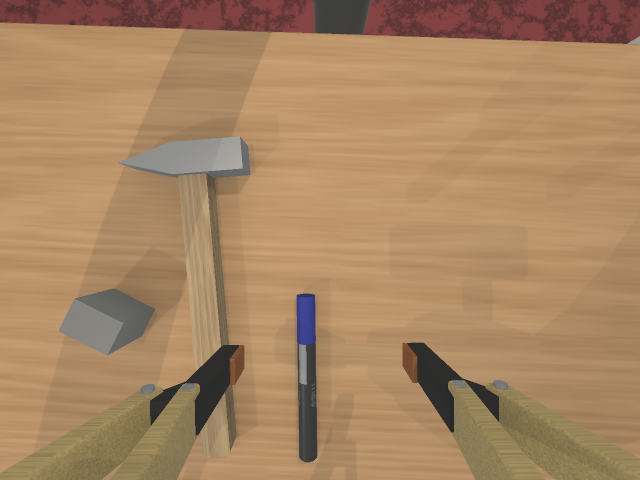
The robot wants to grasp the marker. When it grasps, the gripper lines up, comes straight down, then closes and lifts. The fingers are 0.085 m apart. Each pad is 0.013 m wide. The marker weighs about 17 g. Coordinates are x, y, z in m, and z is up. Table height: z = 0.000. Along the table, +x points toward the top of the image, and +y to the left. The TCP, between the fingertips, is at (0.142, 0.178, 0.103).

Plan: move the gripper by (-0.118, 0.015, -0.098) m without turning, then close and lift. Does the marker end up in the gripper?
Yes

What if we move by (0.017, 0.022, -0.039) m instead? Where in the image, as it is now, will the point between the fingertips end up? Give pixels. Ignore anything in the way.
(290, 306)

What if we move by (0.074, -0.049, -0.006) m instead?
(411, 218)

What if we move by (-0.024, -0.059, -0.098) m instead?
(390, 336)

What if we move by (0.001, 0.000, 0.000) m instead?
(323, 354)
